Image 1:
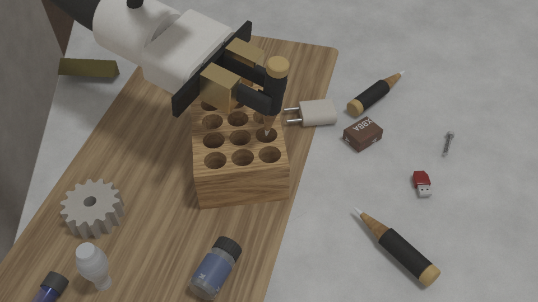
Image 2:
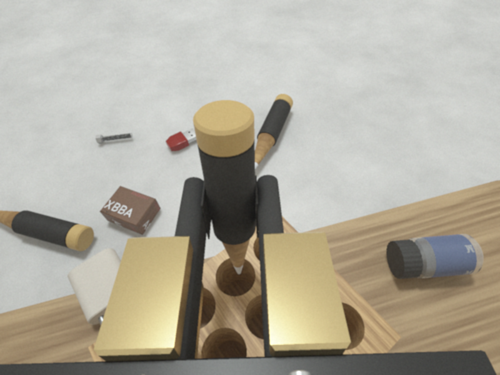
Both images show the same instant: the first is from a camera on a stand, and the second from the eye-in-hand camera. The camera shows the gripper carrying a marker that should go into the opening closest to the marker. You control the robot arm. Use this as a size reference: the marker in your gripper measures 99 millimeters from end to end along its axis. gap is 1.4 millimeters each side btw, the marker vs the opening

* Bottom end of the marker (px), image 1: (266, 135)
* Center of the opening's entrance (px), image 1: (266, 134)
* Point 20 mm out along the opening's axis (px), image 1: (265, 120)
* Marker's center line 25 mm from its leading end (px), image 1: (269, 119)
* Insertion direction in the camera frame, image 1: [0.02, 0.66, 0.75]
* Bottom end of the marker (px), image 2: (239, 272)
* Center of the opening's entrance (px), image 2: (235, 275)
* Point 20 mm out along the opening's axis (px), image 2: (232, 262)
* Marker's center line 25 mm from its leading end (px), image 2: (236, 246)
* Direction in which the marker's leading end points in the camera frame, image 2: [0.02, 0.69, 0.72]
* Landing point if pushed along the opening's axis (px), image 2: (239, 273)
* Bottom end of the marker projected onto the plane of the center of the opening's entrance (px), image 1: (266, 136)

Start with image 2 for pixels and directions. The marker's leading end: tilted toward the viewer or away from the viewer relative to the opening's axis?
Toward

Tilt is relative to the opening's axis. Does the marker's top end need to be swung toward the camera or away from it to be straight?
The top end needs to be swung toward the camera.

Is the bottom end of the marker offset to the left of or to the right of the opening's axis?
Right

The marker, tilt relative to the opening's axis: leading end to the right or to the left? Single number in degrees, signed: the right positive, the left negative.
-2.5

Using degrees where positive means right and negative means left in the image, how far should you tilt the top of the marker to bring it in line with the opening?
-2.5°
